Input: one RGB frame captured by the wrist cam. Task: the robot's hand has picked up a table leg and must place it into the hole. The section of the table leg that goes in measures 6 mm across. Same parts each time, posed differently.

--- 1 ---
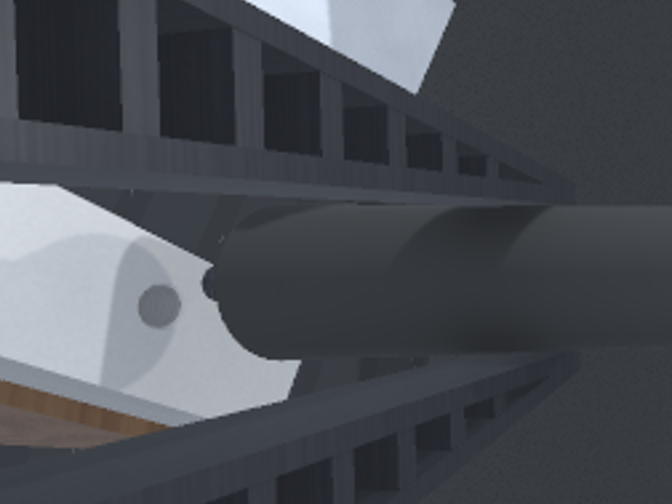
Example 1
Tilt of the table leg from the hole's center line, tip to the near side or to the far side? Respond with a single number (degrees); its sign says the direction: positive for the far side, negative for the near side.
0

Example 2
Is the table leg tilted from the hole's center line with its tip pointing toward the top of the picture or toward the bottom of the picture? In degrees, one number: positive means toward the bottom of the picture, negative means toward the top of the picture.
0

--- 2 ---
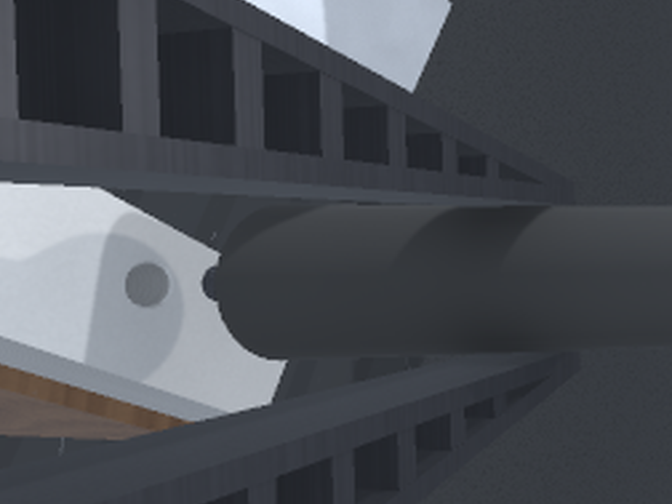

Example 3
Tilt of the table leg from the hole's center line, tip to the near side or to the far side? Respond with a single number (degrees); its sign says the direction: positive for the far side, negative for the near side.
0

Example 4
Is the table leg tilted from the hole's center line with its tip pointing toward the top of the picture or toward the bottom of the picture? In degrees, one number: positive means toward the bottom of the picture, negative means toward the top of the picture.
0
